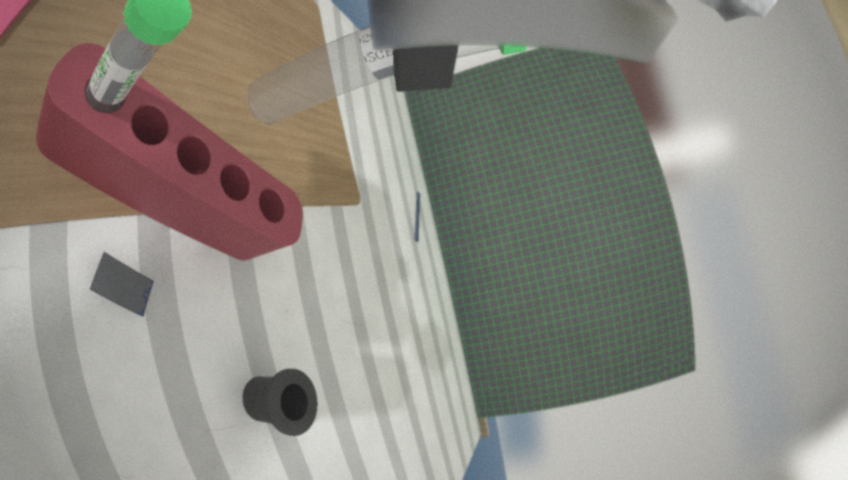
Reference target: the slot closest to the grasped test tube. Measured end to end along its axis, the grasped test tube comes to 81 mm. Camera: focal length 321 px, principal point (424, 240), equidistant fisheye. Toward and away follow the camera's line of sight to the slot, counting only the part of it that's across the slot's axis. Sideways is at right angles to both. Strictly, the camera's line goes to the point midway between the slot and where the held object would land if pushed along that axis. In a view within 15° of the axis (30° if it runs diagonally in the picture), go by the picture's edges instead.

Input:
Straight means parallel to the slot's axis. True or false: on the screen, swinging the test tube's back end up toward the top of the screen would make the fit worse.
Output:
False

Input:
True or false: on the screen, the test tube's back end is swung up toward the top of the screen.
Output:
False

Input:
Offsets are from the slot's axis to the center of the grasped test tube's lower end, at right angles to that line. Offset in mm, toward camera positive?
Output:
-1 mm

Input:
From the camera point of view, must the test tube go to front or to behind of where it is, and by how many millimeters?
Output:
To front, 1 mm

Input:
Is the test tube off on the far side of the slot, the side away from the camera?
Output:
Yes
